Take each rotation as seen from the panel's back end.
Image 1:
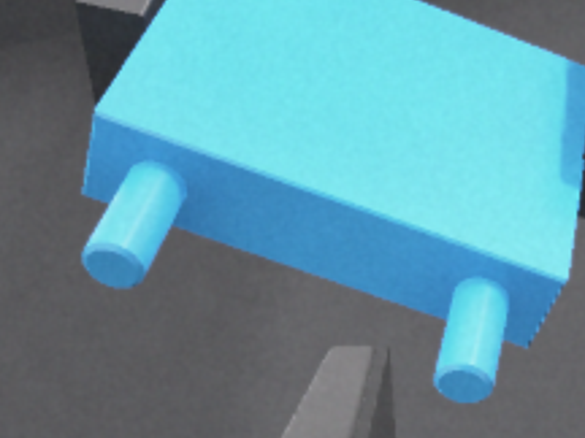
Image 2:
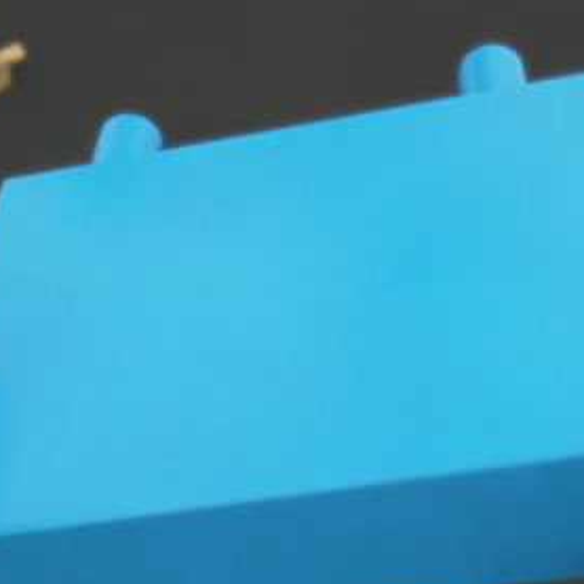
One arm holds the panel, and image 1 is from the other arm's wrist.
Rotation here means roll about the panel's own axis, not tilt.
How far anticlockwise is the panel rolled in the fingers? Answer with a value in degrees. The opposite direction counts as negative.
11
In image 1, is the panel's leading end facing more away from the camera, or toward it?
Toward
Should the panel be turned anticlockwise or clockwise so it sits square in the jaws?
Clockwise
